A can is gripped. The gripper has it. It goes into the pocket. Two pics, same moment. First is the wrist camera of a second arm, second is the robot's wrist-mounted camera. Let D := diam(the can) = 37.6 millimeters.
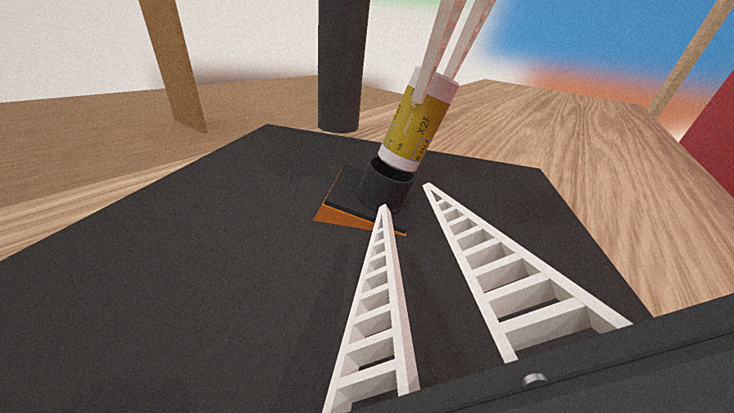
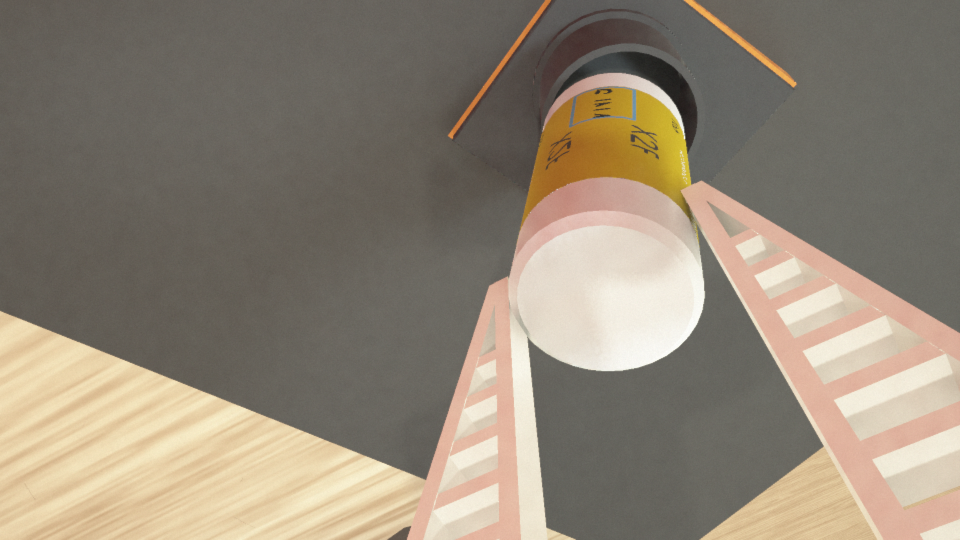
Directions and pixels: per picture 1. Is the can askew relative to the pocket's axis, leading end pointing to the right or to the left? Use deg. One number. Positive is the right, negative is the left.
-2

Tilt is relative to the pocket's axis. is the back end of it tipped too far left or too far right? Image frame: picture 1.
right

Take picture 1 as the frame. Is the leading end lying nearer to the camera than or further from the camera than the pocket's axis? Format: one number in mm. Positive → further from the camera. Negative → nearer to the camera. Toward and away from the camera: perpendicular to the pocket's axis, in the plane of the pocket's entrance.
3.3

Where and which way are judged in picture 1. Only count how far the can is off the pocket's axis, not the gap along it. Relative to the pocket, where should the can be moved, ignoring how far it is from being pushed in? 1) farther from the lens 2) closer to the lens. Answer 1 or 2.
2

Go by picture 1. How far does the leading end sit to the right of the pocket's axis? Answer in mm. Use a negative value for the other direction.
1.3

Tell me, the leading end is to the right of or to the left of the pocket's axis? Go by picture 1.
Right

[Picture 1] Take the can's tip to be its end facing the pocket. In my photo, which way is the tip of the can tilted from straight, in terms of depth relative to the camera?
Toward the camera

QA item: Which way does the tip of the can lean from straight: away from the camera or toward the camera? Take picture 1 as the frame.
The tip leans 7° toward the camera.
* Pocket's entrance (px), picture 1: x=392, y=168
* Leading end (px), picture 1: x=396, y=162
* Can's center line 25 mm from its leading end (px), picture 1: x=408, y=137
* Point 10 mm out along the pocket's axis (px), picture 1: x=396, y=159
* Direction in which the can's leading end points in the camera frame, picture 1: [-0.37, 0.81, 0.45]
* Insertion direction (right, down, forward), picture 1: [-0.31, 0.77, 0.56]
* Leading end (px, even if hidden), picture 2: x=612, y=137
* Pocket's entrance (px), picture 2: x=622, y=125
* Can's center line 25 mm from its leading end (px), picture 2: x=610, y=179
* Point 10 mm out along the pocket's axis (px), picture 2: x=626, y=138
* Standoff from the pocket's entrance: 5.3 mm
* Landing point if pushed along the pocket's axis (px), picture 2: x=610, y=131
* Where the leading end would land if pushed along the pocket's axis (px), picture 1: x=394, y=167

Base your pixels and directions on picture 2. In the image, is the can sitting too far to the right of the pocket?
No

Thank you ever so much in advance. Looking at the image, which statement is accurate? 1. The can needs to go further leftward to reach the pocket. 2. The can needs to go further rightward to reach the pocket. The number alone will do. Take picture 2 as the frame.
2
